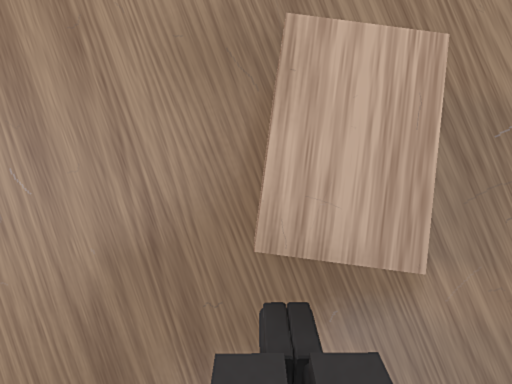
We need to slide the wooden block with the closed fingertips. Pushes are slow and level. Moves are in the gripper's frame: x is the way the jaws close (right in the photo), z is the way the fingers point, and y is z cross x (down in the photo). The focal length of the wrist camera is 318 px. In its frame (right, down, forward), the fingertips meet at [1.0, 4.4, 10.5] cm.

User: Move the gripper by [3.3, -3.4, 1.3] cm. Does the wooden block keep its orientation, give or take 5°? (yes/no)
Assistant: no
